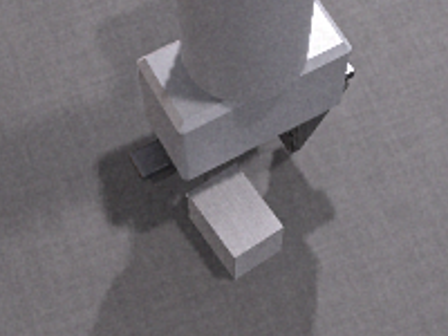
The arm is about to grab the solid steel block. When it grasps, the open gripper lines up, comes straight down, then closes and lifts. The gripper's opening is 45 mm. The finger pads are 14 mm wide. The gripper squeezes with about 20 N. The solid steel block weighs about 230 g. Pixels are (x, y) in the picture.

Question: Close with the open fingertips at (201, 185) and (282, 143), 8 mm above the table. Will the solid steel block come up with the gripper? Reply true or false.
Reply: false
